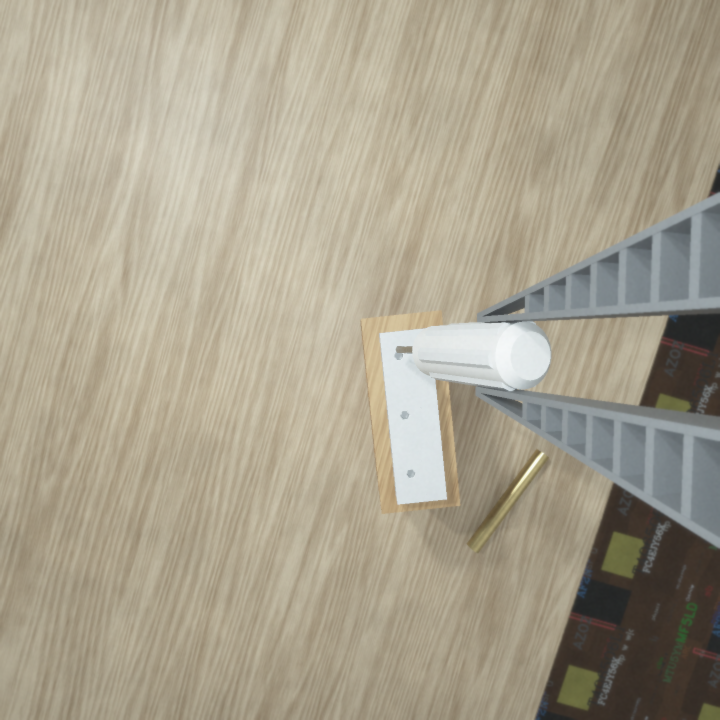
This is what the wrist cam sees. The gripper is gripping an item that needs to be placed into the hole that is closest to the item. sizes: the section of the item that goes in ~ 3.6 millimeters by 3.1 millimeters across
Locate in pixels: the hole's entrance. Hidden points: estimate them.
(399, 356)
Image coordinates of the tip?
(398, 349)
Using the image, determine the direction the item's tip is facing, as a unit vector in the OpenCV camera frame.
[-0.34, -0.04, 0.94]
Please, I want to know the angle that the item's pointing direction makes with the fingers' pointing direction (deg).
0 deg
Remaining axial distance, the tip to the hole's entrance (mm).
Hard to tell from nearly end-on: probably 0 to 16 mm. A side view would help.
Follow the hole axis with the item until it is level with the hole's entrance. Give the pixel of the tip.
(396, 348)
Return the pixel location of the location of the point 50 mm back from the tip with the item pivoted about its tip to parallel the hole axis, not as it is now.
(409, 354)
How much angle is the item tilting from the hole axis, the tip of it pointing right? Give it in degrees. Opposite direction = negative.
-20
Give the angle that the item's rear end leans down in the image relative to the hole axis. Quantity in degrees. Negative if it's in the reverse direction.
-1
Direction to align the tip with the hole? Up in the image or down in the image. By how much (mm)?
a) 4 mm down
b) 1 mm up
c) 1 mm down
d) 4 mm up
a
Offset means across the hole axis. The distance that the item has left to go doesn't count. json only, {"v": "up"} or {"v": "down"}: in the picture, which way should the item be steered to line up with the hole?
{"v": "down"}
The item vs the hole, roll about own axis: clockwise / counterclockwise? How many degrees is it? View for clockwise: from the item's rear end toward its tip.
Unclear from this view: probably between 22 deg clockwise and 10 deg counterclockwise. A closer look or another angle would help.
